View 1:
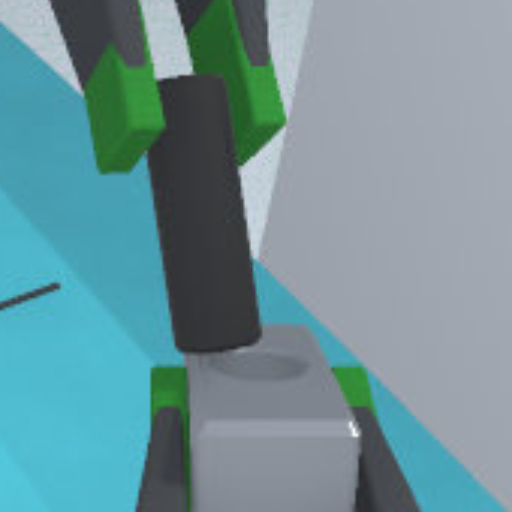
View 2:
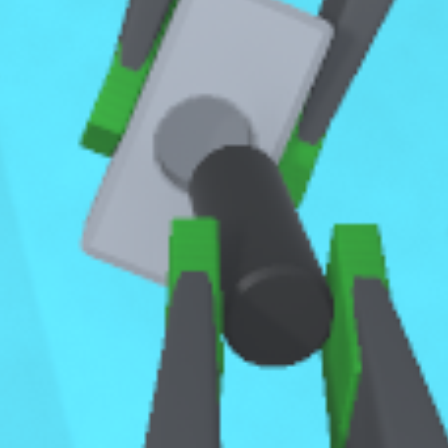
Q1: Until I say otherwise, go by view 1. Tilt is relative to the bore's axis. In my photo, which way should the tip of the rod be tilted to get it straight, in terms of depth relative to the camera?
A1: Away from the camera

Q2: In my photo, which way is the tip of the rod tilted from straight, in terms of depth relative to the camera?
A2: Toward the camera

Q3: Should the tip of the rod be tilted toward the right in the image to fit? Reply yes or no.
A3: no

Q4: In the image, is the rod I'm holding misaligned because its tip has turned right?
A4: Yes

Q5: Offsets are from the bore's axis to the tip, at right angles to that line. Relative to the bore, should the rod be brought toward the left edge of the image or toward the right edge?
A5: It should be brought toward the right edge.

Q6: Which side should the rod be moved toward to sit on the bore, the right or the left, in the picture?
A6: right

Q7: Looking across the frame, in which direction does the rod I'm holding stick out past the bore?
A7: To the left.

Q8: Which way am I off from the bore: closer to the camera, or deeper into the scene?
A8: Deeper into the scene.

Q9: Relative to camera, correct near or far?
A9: Near

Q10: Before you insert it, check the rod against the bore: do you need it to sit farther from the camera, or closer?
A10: Closer
